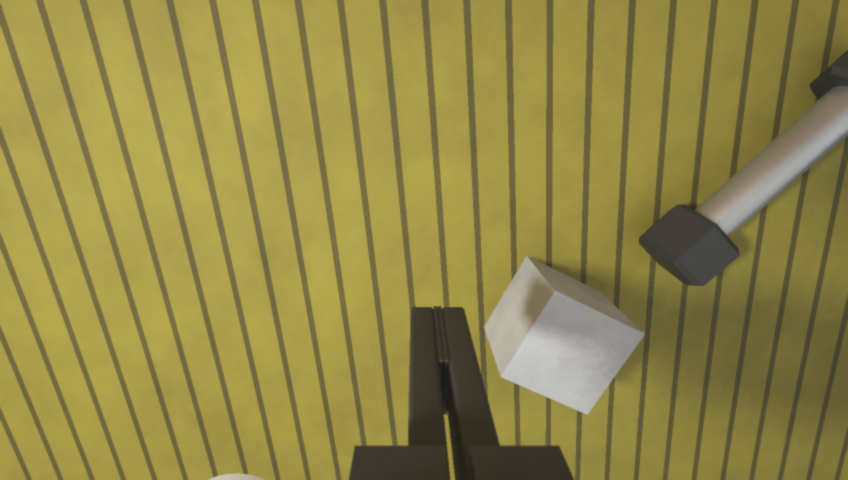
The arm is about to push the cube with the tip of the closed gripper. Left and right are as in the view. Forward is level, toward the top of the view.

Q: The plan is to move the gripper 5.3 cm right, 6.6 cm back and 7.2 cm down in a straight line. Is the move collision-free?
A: No.
